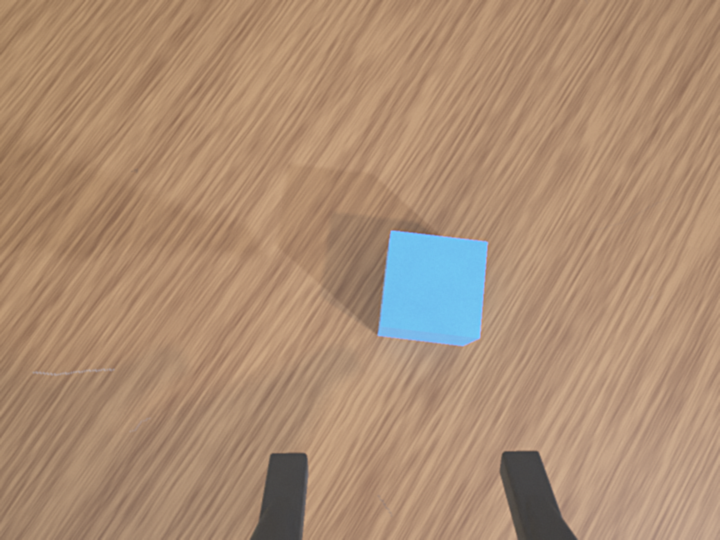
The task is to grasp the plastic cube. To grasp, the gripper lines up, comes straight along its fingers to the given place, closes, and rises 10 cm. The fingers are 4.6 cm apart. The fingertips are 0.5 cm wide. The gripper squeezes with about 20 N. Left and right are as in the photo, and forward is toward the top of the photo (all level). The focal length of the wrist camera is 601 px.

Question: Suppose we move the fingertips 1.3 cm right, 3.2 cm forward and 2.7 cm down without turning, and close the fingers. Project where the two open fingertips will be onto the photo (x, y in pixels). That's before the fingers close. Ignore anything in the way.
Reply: (362, 340) and (518, 339)

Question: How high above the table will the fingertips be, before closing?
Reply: 3.8 cm

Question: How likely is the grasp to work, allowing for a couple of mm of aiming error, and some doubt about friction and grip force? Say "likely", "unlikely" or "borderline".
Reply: unlikely

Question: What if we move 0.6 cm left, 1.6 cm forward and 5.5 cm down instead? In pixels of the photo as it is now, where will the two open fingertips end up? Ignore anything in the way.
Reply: (306, 395) and (444, 394)

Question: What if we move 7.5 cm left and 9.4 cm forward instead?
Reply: (38, 100) and (207, 99)

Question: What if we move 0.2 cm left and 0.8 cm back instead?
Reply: (299, 498) and (493, 497)

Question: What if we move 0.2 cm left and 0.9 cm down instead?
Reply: (301, 459) and (483, 457)

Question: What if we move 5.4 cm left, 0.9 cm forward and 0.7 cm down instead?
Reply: (101, 421) and (281, 419)
